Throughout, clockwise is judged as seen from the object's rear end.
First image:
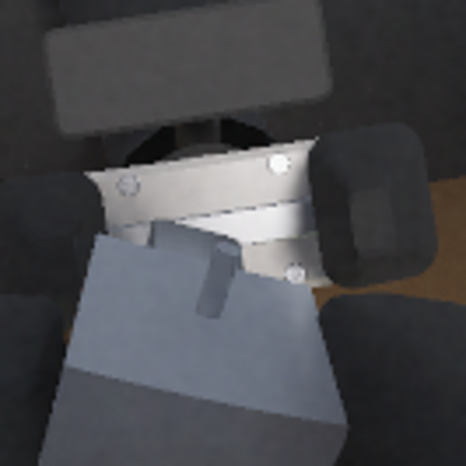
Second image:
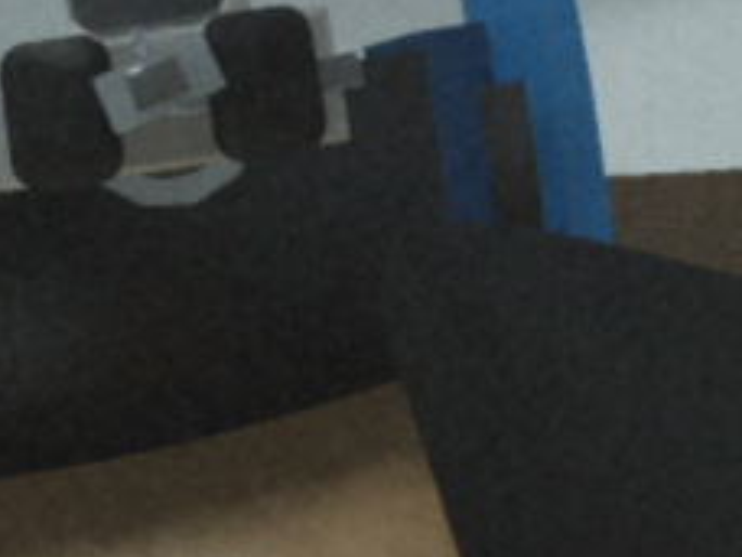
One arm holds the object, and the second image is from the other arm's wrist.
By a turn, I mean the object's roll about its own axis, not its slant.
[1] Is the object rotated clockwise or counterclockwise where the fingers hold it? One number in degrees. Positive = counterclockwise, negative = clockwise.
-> -15.9
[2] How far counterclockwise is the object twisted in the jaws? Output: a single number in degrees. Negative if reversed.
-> -15.9
